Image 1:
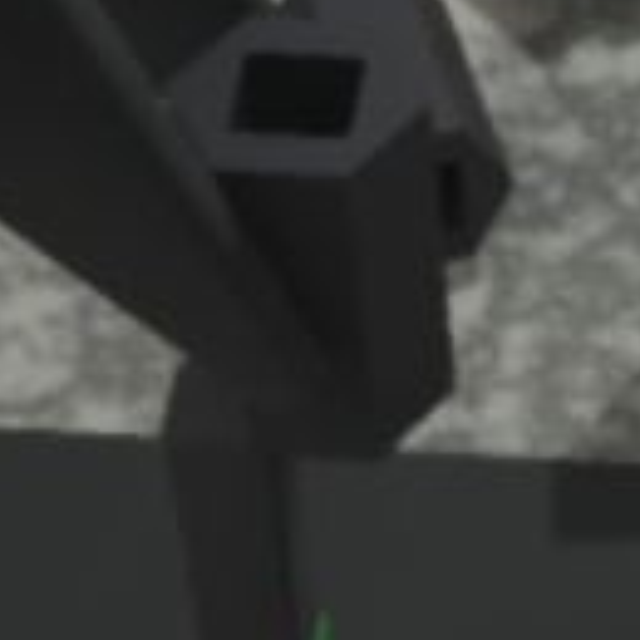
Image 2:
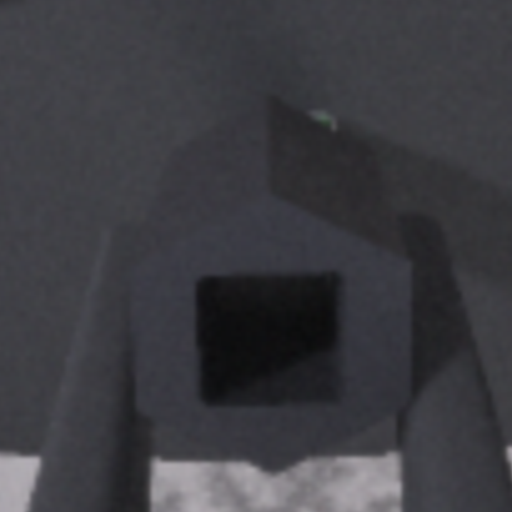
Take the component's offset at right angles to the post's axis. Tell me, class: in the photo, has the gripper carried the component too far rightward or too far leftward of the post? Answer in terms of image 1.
It has carried it too far rightward.
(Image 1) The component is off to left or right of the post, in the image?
Right
